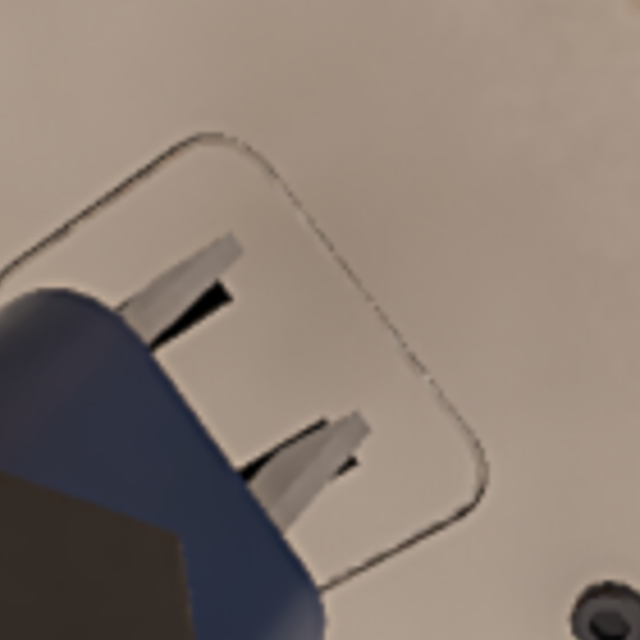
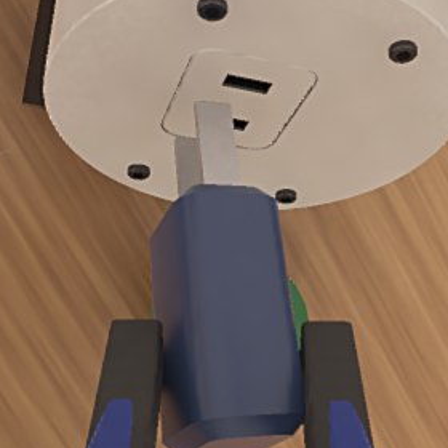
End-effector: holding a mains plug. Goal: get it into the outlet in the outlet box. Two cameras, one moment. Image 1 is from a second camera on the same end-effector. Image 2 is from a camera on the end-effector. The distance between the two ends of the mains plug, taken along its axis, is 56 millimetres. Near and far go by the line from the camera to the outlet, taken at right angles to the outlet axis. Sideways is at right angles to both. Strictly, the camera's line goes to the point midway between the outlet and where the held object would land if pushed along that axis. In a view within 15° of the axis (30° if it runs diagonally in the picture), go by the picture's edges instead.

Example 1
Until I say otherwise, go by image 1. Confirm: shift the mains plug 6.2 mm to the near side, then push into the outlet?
Not yet. That move goes the wrong way. Tilt the mains plug's tail end 4 deg right and 7 deg to the near side, pivoting on its leading end. Move the mains plug 6.2 mm to the far side. Then guide it straight in.
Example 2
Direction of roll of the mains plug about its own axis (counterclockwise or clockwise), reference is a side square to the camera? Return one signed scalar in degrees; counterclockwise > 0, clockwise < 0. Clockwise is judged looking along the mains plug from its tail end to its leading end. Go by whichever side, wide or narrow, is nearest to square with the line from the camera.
-13
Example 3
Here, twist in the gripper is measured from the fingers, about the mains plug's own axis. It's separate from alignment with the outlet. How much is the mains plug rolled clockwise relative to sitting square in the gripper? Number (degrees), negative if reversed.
+19
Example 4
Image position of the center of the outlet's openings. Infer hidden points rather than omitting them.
(228, 390)
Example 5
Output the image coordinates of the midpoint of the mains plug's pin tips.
(265, 350)
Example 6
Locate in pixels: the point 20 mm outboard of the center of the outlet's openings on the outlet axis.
(110, 541)
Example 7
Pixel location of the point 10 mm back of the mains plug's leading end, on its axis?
(189, 428)
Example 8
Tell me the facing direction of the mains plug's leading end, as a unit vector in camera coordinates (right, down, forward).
[0.52, -0.45, 0.73]
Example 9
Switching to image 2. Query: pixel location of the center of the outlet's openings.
(235, 104)
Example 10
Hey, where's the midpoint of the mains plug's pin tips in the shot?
(201, 121)
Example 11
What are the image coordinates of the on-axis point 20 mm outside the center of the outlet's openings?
(234, 201)
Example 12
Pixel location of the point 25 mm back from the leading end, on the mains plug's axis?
(214, 251)
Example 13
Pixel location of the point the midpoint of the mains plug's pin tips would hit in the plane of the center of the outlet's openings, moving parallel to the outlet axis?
(201, 102)
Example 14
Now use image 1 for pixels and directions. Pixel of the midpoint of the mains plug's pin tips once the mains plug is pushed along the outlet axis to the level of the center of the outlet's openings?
(285, 323)
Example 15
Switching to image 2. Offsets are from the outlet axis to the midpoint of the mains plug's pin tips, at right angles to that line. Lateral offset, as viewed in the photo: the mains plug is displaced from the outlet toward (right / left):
Left
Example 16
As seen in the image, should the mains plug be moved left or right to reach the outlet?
Right
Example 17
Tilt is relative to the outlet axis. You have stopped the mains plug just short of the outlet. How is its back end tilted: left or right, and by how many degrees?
Right, 7°
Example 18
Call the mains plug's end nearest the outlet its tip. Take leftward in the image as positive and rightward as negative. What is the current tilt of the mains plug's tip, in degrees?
7°
